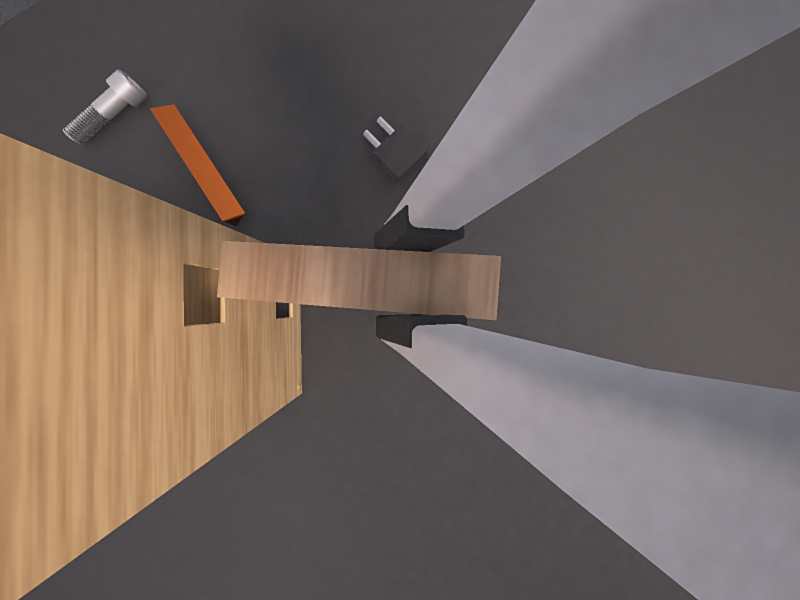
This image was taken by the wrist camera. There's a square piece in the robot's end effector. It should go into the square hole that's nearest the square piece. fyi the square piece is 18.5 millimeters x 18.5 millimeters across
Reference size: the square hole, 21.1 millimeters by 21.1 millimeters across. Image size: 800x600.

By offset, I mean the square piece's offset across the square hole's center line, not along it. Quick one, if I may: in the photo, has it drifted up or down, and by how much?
Up, 8.1 mm
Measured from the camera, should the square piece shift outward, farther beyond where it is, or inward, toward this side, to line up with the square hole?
Outward
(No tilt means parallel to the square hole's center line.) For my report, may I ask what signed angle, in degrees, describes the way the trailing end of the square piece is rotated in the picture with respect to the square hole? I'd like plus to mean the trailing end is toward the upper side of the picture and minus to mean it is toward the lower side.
-5.6°
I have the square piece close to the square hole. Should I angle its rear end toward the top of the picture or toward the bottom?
Top
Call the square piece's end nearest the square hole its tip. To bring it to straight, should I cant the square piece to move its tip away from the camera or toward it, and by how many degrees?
Tip toward the camera, 4.8°
